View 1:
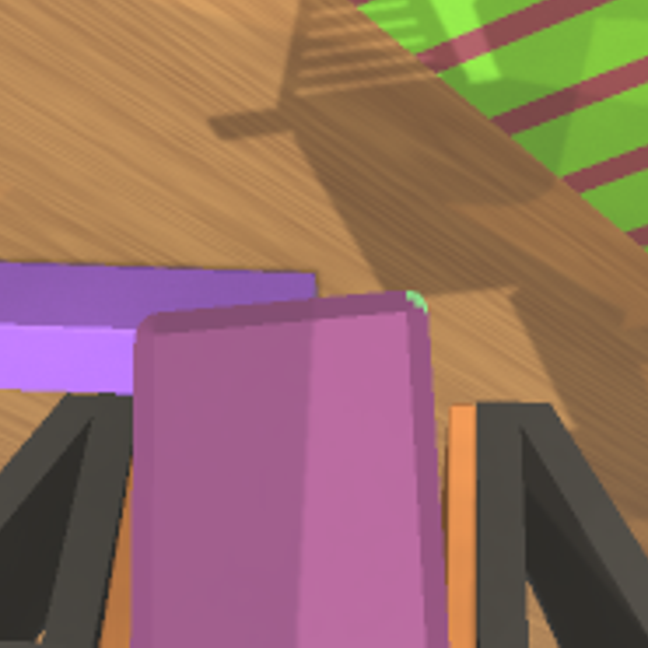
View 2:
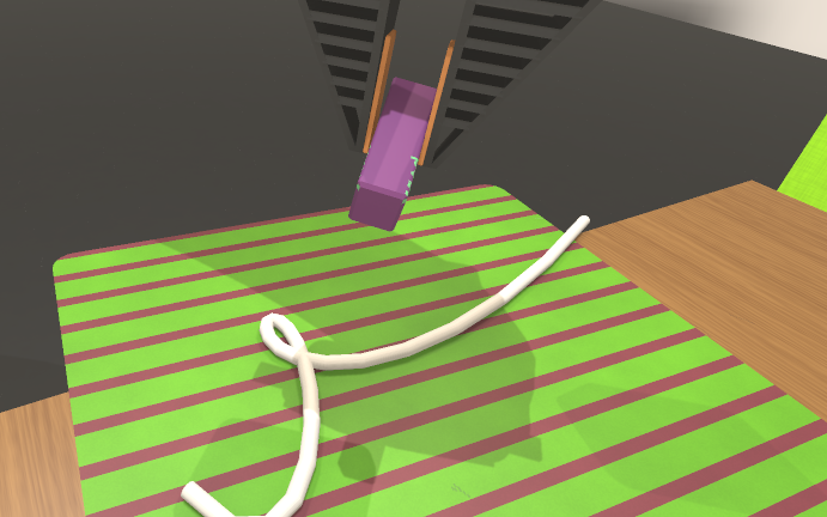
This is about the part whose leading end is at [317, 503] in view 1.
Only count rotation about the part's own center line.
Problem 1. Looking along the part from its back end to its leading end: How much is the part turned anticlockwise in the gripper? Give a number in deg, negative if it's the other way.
6
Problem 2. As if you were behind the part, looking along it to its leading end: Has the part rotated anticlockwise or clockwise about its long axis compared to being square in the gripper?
anticlockwise
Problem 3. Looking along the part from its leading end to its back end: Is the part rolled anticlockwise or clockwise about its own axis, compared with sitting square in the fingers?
clockwise
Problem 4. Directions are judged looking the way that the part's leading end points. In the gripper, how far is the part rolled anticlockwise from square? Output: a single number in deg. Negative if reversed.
6
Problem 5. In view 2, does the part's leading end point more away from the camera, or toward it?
toward
